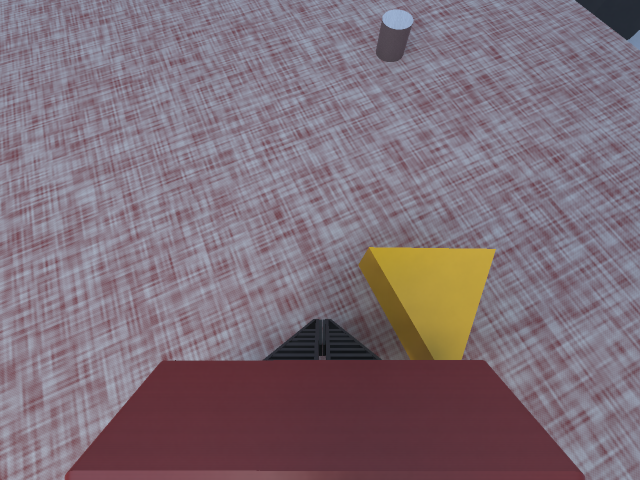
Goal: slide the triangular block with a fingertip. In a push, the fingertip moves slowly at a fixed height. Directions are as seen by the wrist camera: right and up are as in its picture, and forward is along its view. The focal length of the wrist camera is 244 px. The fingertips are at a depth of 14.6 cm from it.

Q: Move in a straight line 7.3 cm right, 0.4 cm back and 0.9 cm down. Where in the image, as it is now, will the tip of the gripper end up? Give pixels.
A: (447, 342)

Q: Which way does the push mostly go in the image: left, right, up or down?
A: right

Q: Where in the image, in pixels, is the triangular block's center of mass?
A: (422, 294)

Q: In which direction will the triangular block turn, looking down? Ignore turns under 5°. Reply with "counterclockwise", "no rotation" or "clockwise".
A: counterclockwise
